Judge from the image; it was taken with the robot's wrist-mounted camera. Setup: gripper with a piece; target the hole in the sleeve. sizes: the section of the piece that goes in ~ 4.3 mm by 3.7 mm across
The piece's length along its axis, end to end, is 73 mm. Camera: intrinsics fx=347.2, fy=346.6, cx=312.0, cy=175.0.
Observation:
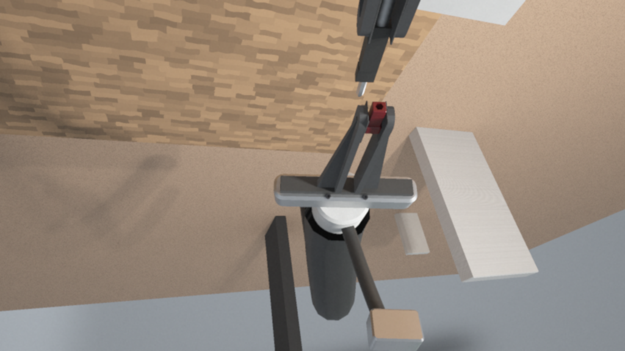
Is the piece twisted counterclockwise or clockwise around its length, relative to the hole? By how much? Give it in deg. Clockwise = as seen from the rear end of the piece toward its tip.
Hard to tell from this view: somewhere between 16 degrees clockwise and 22 degrees counterclockwise. A closer look or another angle would help.
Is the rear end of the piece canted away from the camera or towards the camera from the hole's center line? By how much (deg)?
0 degrees
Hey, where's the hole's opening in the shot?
[379, 106]
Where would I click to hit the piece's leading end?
[358, 95]
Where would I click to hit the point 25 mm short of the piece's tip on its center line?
[368, 65]
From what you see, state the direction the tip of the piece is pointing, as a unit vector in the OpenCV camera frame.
[-0.05, 0.38, 0.92]
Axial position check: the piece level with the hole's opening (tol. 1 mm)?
no
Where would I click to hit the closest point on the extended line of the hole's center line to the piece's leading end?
[382, 98]
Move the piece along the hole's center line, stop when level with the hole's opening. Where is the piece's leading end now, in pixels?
[356, 103]
